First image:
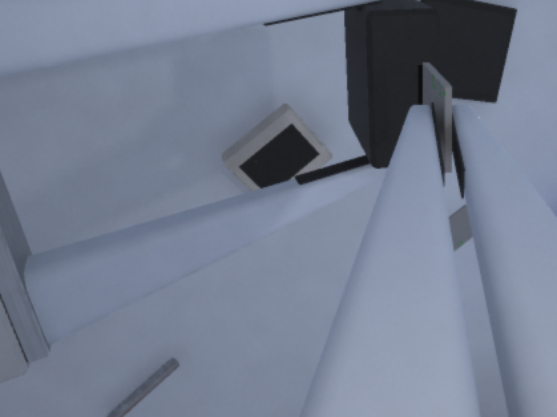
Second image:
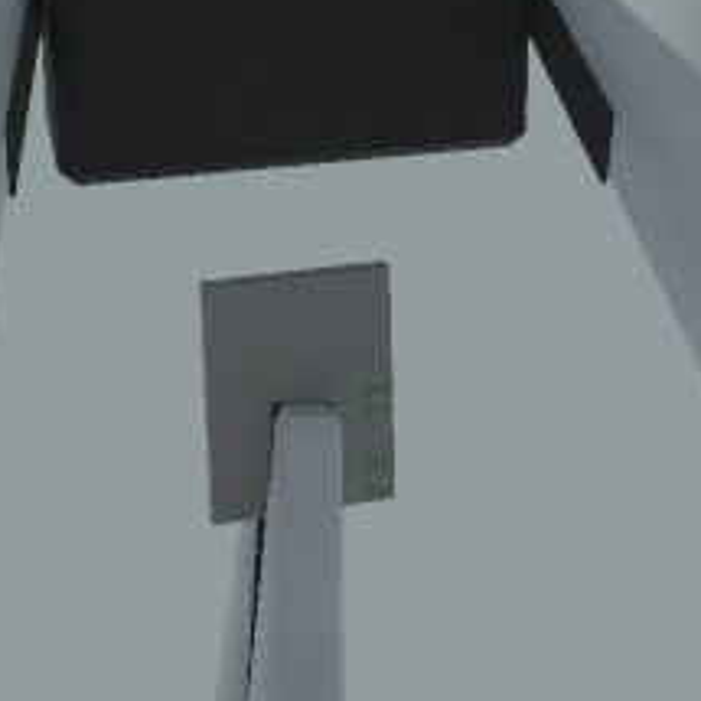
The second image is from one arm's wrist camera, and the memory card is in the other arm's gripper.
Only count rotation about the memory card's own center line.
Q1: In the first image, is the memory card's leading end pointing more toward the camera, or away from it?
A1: away
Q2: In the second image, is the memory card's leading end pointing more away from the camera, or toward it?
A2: toward
